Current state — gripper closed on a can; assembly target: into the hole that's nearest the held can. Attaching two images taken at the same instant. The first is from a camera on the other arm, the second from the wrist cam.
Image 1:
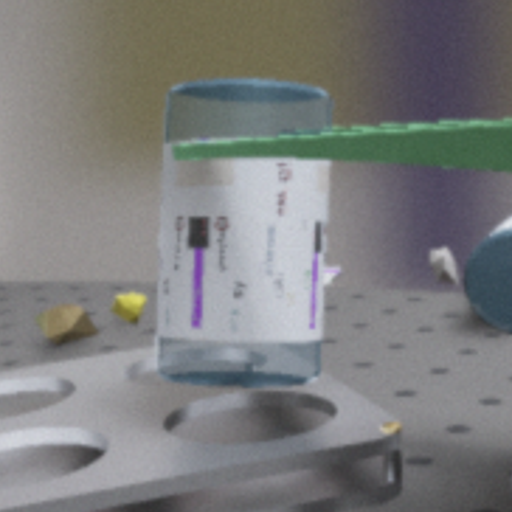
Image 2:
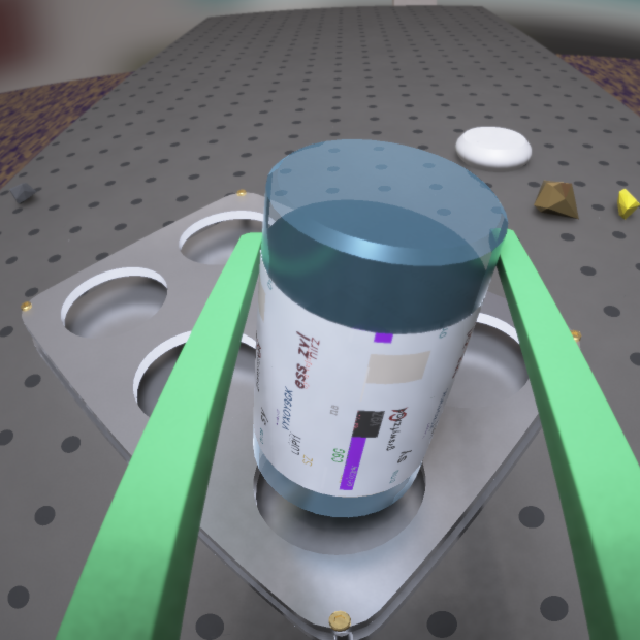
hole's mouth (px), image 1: (250, 415)
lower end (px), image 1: (237, 378)
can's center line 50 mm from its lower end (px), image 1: (244, 210)
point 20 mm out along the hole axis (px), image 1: (245, 350)
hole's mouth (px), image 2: (338, 478)
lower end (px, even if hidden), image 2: (336, 448)
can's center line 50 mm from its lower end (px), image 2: (363, 321)
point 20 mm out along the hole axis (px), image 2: (334, 439)
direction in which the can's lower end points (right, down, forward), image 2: [-0.16, 0.83, 0.54]
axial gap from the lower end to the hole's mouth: 11.1 mm
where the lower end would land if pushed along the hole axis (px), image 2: (339, 469)
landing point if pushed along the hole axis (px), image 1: (240, 414)
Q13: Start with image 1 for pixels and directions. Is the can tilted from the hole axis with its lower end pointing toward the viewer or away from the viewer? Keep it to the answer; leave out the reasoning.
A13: toward
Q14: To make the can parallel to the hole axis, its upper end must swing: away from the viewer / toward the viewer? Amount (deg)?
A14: toward, 9°
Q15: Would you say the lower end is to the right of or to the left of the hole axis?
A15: left
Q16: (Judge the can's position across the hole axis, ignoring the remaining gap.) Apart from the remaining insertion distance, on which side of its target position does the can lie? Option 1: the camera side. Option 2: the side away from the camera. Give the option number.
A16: 2
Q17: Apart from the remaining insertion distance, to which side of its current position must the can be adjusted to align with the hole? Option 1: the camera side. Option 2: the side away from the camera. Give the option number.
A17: 1
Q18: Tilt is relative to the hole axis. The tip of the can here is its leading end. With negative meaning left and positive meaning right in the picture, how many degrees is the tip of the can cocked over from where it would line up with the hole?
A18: -6°
